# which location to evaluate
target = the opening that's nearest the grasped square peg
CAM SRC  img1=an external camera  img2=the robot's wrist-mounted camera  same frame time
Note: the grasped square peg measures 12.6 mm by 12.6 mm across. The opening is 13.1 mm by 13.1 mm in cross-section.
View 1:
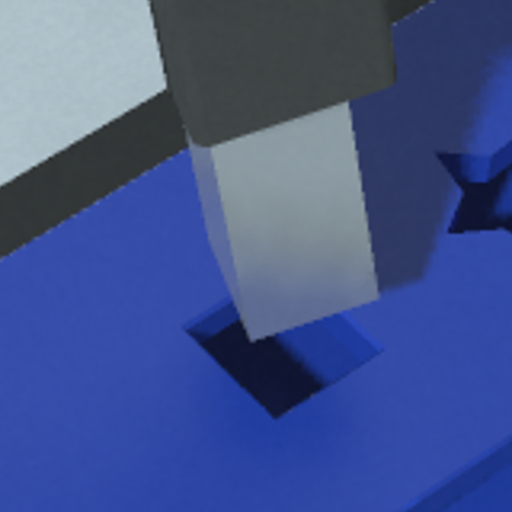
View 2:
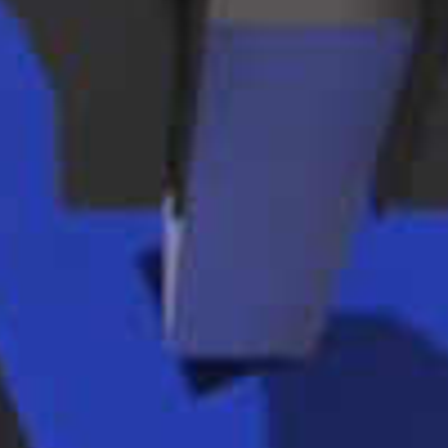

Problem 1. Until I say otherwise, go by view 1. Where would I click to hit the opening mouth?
x=283, y=337
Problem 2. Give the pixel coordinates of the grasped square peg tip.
x=293, y=269
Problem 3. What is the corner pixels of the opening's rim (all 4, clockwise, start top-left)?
x=186, y=327, x=289, y=262, x=379, y=348, x=276, y=415
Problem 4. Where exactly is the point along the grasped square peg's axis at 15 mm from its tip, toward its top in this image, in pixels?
x=274, y=171
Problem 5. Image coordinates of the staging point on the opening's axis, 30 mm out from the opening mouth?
x=311, y=134
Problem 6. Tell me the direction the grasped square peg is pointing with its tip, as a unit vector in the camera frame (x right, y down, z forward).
[0.18, 0.62, 0.76]
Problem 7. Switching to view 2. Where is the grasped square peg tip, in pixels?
x=240, y=283
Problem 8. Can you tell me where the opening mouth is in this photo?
x=235, y=299
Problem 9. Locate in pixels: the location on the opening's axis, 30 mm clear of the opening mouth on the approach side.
x=249, y=245
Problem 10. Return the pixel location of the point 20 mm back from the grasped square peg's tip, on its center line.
x=257, y=191
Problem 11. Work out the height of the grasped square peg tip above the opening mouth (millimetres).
10.5
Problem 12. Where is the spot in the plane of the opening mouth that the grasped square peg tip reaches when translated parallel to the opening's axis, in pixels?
x=235, y=300
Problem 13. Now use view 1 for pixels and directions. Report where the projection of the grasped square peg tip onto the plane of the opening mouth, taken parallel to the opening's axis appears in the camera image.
x=283, y=337
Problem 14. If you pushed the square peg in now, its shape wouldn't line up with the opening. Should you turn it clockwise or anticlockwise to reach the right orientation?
Turn it anticlockwise.
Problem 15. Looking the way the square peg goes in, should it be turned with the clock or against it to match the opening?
Against it
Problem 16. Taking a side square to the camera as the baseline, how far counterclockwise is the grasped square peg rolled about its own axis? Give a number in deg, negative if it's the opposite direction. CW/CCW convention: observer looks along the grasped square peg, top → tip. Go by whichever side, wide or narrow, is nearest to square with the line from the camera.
10
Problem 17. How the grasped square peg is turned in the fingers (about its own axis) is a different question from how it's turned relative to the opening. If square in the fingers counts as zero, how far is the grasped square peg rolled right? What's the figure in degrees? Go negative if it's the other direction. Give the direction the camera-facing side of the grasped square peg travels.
0
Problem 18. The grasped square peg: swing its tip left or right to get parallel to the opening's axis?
left
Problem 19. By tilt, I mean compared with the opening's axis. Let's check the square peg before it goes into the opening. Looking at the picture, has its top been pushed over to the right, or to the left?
Left
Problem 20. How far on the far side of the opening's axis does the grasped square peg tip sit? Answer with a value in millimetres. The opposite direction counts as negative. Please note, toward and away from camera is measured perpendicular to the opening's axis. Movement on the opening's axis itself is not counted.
0.0
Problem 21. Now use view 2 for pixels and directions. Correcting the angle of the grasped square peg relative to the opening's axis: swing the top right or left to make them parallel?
left
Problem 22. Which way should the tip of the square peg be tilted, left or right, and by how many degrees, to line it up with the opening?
Right, 2 degrees
